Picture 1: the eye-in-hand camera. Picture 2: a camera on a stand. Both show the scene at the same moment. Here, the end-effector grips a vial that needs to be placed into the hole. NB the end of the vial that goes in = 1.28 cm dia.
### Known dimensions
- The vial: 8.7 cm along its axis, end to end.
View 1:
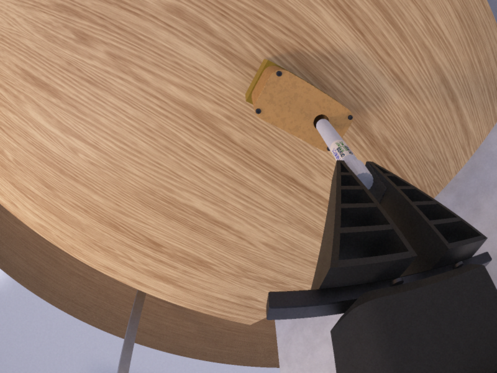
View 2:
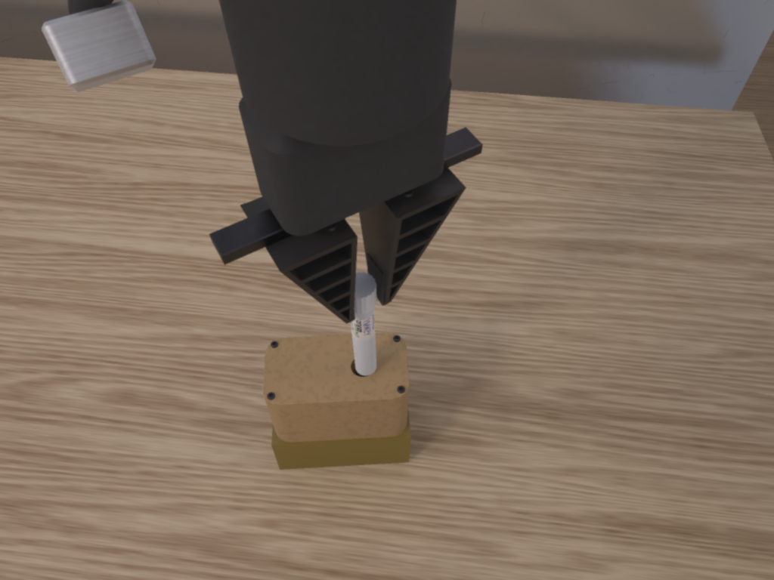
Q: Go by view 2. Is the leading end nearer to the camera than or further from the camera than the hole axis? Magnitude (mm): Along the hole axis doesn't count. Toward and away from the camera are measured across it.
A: Nearer, 1.4 mm

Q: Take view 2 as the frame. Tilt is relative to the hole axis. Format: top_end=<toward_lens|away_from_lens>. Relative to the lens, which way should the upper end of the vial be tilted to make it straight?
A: top_end=away_from_lens
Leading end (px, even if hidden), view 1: (322, 125)
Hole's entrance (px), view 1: (321, 122)
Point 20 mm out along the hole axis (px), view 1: (329, 130)
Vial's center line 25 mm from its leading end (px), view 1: (331, 137)
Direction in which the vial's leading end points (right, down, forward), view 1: [0.01, -0.61, 0.79]
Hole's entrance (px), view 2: (363, 366)
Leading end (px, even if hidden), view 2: (366, 366)
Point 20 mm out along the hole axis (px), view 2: (362, 348)
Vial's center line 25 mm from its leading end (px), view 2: (364, 346)
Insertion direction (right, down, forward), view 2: [0.00, 0.62, 0.78]
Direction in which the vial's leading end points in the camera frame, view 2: [0.01, 0.57, 0.82]
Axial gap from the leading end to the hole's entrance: 1.5 mm
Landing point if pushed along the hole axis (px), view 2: (366, 368)
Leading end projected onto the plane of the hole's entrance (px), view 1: (322, 124)

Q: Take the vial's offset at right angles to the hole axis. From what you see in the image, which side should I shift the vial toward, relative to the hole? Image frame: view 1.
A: The left

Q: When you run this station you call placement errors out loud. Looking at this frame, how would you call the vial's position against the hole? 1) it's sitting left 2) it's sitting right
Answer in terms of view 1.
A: 2
